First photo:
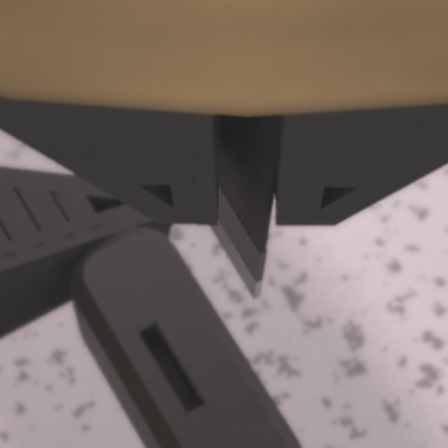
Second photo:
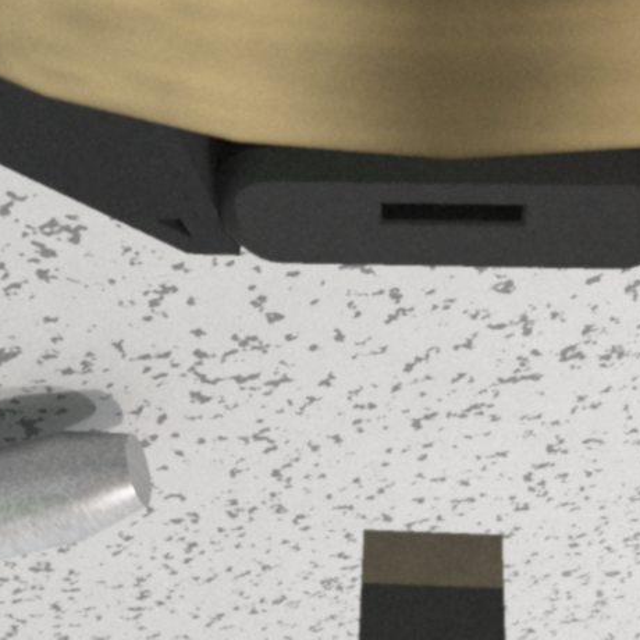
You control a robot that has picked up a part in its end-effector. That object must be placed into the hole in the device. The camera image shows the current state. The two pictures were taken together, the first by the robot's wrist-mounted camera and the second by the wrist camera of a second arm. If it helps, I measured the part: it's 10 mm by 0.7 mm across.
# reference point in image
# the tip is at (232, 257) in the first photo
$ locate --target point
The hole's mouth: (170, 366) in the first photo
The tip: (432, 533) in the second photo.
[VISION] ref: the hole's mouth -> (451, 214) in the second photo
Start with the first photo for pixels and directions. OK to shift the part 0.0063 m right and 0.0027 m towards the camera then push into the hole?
Not yet. That move goes the wrong way. Twist the part 2 degrees counterclockwise, as seen from its rear end. Shift the part 0.0063 m left and 0.0027 m towards the camera. Then slide it straight in.
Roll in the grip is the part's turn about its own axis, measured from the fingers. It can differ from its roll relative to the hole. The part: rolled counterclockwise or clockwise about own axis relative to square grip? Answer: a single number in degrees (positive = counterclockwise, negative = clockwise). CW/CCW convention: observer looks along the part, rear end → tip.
+30
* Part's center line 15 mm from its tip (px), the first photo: (239, 181)
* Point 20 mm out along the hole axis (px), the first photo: (168, 300)
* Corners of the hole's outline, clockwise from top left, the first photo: (139, 331), (154, 323), (203, 403), (187, 411)
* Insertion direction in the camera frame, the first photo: [0.04, 0.41, 0.91]
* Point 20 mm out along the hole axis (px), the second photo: (447, 431)
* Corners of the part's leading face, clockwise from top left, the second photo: (363, 529), (502, 534), (501, 538), (363, 533)
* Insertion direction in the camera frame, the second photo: [0.06, -0.80, 0.59]
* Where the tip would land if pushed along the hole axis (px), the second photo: (439, 266)
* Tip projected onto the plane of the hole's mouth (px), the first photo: (225, 346)
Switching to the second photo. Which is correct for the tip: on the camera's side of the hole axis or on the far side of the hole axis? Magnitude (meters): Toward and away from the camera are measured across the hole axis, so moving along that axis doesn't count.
0.0068 m to the far side
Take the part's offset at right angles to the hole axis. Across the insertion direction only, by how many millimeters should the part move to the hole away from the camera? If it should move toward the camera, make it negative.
-6.8 mm
